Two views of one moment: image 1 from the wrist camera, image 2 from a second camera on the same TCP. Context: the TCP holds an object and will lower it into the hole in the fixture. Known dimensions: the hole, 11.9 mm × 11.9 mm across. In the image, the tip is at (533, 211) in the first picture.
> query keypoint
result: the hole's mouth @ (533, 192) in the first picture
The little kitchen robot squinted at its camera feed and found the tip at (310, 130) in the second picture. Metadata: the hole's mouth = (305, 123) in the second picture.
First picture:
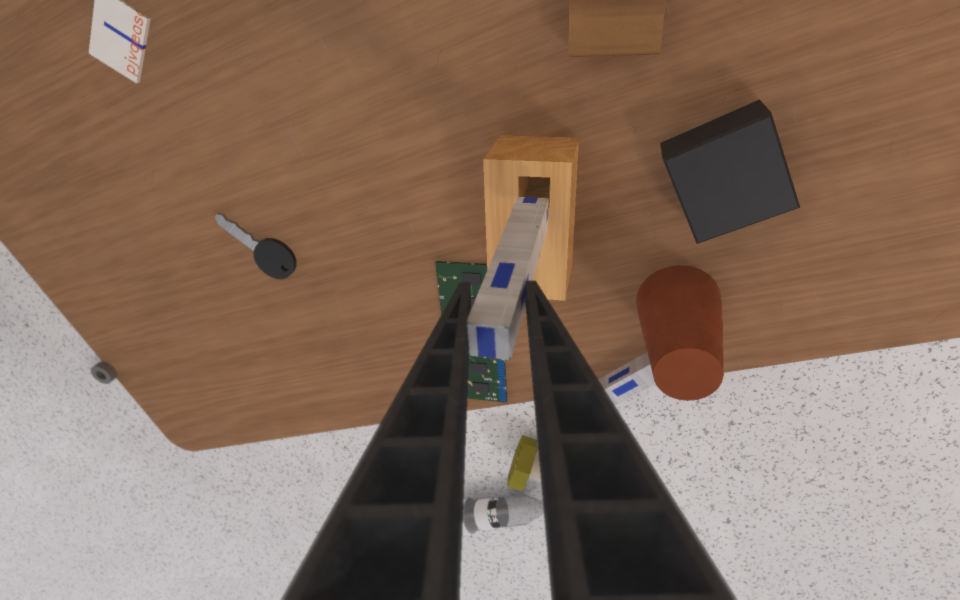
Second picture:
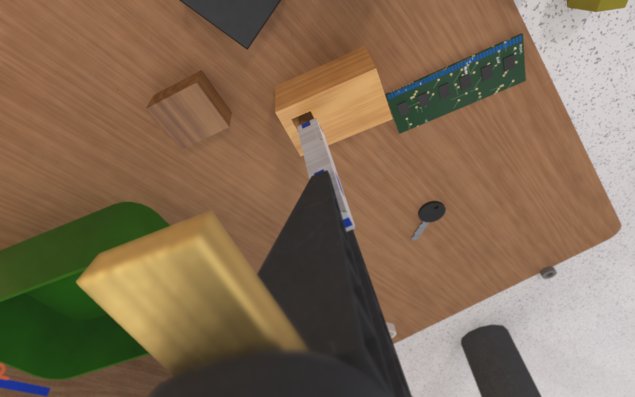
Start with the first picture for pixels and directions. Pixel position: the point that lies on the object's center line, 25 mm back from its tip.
(521, 245)

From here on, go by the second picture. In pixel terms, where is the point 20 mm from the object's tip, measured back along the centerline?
(316, 149)

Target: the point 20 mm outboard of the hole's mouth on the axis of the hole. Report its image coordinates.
(307, 142)

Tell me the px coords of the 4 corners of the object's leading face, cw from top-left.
(296, 126), (316, 117), (324, 133), (305, 142)

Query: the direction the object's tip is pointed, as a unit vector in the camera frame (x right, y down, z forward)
[-0.17, -0.64, 0.75]

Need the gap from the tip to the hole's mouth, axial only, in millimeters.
11.2 mm

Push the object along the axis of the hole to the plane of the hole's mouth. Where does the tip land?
(309, 119)

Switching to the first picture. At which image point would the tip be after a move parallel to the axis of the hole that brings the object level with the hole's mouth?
(537, 200)

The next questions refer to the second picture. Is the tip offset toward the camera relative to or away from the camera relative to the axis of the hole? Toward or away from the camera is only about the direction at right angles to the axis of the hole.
toward

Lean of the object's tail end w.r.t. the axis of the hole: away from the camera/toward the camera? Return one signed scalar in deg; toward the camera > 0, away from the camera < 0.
+1

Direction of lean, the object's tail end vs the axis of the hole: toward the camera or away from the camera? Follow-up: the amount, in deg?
toward, 1°

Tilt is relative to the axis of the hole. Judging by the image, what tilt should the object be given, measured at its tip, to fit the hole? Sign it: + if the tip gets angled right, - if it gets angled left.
4°

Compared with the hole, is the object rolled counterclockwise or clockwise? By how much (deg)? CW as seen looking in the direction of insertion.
0°
